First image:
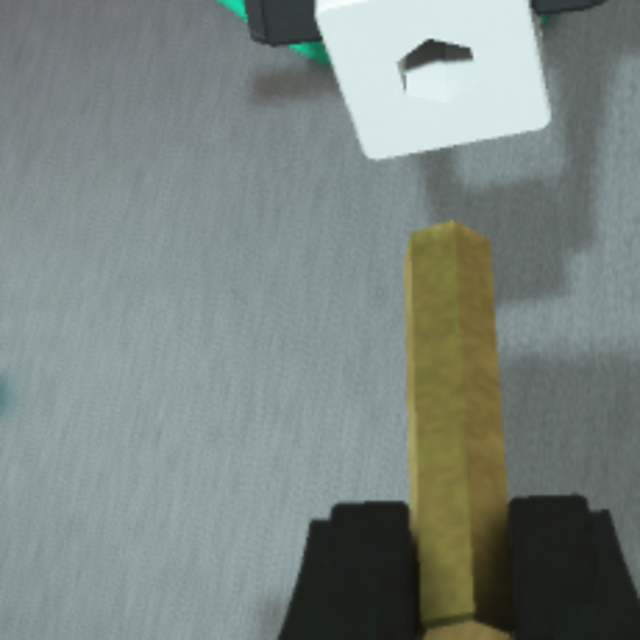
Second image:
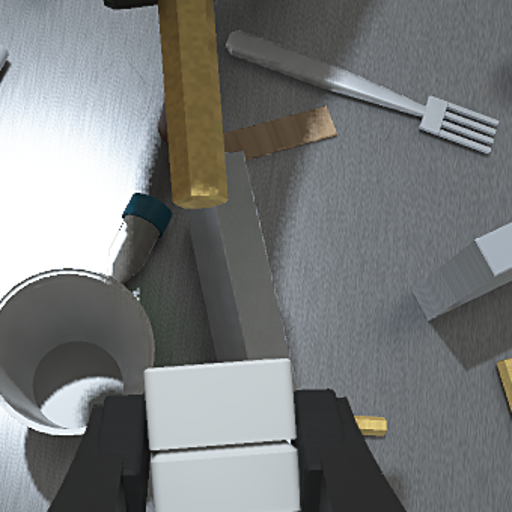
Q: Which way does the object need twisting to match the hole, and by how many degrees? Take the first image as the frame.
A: Counterclockwise, 22°
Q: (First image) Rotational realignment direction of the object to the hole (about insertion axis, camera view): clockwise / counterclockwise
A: counterclockwise
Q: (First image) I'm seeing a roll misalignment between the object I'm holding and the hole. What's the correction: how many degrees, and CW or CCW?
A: 22° CCW
